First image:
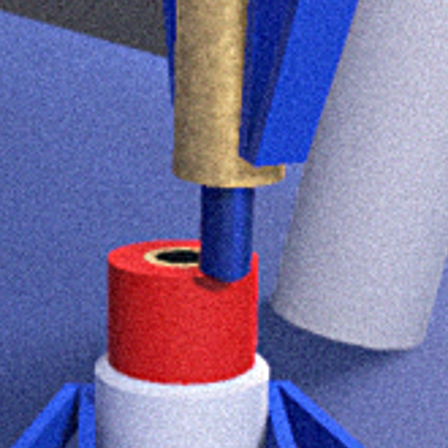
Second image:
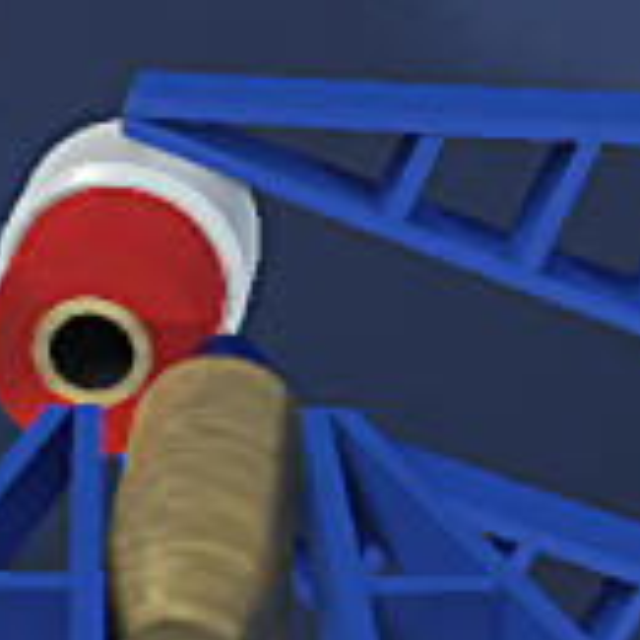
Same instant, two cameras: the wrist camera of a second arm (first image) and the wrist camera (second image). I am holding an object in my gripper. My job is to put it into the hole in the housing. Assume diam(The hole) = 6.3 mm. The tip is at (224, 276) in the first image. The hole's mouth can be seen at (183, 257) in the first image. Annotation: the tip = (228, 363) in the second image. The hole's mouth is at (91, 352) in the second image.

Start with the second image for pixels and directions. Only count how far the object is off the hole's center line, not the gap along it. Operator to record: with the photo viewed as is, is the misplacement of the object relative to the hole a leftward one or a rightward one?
Rightward

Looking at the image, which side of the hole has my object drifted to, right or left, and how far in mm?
Right, 9.6 mm

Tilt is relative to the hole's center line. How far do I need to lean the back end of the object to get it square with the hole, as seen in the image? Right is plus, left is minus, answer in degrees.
-3°

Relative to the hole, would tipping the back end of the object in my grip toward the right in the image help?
No

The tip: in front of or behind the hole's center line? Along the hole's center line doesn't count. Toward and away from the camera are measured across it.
In front

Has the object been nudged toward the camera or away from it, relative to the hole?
Toward it
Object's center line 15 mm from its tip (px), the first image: (230, 135)
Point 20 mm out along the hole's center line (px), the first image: (184, 77)
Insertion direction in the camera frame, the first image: [0.00, 0.99, 0.13]
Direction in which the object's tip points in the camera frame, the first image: [-0.01, 0.98, 0.17]
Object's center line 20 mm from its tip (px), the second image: (208, 496)
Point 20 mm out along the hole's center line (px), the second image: (39, 482)
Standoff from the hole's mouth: 0.2 mm
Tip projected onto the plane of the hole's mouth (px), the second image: (229, 361)
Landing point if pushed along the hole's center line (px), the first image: (224, 278)
